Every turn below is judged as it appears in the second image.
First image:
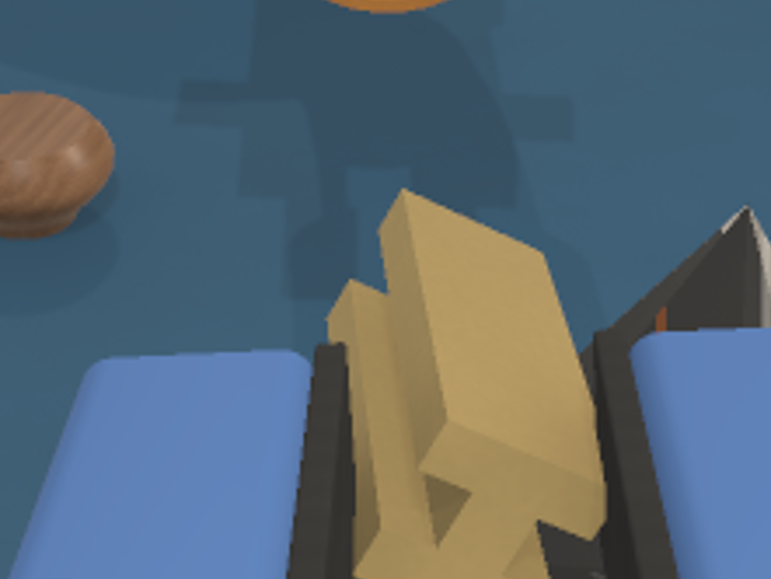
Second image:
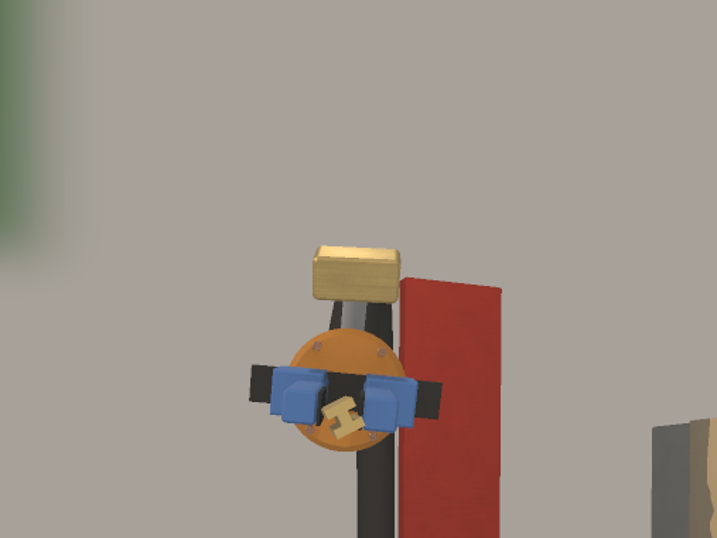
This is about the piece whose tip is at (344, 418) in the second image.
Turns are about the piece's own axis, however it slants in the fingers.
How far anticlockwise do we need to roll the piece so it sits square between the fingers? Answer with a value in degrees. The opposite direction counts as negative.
-32
